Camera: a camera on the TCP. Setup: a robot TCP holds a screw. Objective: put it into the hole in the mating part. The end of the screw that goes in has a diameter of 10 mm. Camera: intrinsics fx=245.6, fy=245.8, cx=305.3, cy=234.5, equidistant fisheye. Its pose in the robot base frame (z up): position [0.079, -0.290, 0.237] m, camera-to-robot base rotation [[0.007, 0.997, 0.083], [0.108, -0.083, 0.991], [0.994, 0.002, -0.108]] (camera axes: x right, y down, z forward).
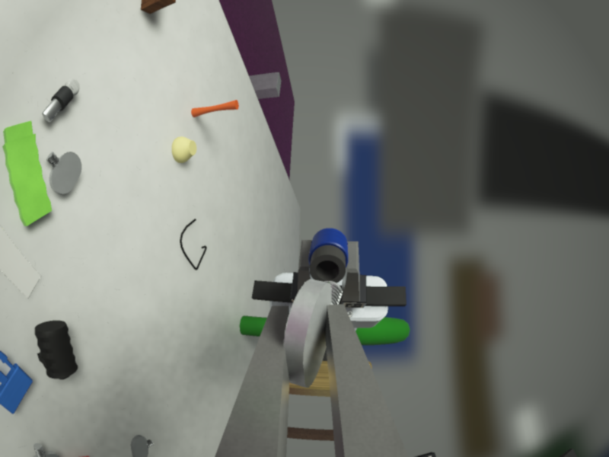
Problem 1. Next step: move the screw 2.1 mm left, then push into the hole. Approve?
Not yet. Tilt the screw's rear end 13° right and 5° to the near side, pivoting on its tip. Then make that move, and push it straight in.
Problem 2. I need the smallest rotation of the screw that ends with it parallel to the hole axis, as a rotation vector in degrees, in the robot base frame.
[-12, -4, -4]
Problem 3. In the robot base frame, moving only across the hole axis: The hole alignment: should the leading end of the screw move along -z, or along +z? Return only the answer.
-z
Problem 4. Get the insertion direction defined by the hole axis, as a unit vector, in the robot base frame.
[-0.35, 0.94, 0.02]
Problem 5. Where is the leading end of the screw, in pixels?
(331, 289)
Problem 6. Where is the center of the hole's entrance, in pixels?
(327, 270)
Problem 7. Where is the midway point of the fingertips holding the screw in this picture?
(308, 322)
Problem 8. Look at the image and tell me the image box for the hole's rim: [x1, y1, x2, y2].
[315, 260, 339, 280]
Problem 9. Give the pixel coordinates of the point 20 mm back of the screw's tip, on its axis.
(315, 326)
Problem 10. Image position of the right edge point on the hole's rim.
(339, 271)
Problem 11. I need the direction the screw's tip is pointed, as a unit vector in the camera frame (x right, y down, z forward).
[0.34, -0.47, 0.81]
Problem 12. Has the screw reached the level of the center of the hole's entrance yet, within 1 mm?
No
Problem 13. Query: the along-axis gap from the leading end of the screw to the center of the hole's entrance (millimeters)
13.4
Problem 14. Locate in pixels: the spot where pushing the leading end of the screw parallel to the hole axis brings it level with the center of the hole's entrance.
(332, 271)
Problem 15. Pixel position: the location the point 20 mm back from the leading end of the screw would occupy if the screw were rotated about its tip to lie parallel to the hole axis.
(328, 325)
